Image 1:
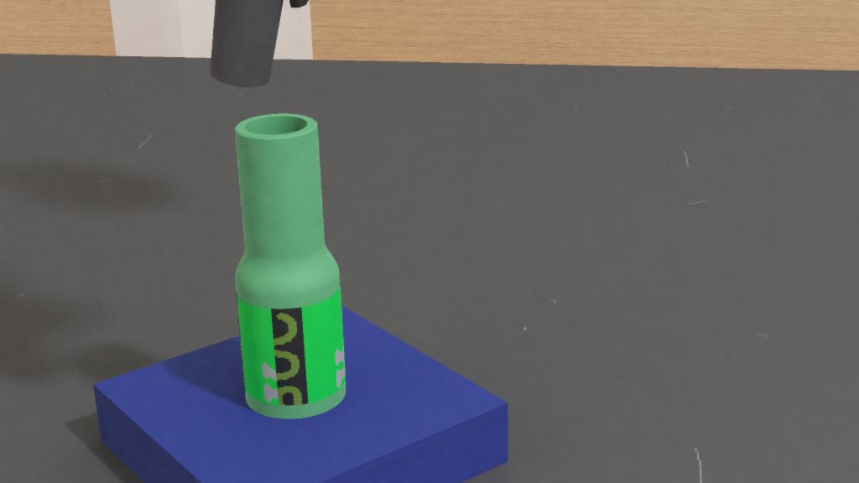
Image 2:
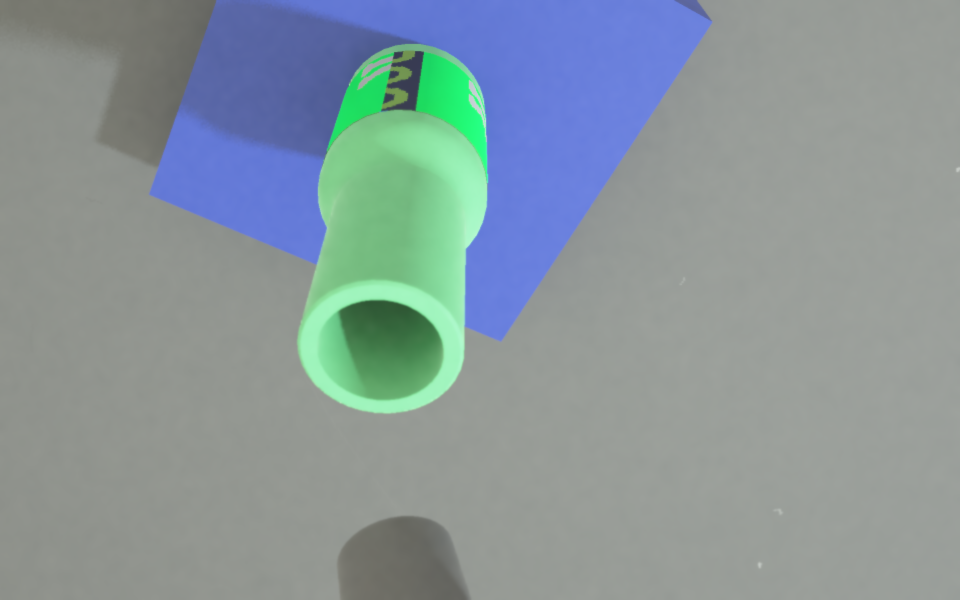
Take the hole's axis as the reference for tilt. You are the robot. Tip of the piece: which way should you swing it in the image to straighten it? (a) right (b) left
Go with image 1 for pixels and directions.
a

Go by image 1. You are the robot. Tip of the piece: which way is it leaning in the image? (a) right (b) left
b

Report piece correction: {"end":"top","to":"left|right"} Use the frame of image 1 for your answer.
{"end":"top","to":"left"}

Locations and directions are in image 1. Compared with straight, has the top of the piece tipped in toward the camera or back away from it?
It has tipped 8 degrees in toward the camera.

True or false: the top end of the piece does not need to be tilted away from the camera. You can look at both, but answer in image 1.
False

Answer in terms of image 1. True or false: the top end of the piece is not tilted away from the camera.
True

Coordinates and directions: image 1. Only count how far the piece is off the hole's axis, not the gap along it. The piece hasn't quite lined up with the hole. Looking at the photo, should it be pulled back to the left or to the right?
It should be pulled back to the right.

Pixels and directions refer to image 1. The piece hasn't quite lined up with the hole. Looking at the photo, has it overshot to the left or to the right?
It has overshot to the left.

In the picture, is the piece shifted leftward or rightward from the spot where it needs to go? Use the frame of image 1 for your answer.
It's shifted leftward.

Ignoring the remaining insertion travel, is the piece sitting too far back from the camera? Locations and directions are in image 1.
No.

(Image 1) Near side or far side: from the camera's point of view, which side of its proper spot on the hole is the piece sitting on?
Near side
